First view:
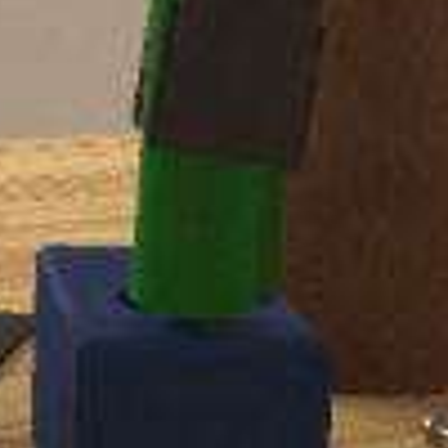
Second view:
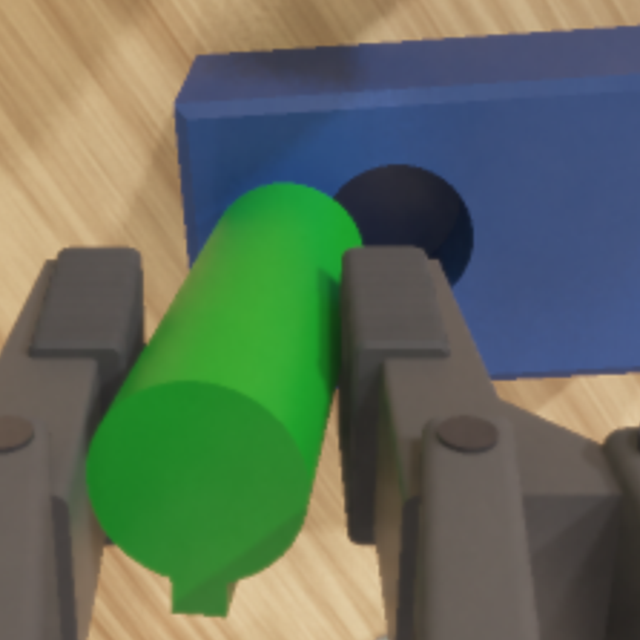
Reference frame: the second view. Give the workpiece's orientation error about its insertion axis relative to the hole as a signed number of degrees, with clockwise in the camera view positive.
4°
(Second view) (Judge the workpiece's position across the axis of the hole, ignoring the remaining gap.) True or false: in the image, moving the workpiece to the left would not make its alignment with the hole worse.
False
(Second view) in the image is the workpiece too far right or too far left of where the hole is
too far left
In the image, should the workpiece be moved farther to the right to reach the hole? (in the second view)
Yes
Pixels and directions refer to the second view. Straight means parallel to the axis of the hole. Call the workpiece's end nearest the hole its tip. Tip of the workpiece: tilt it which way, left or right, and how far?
6° to the left
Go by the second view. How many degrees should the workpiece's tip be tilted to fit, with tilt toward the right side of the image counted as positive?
-6°
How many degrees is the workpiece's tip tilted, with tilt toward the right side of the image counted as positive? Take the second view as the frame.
6°
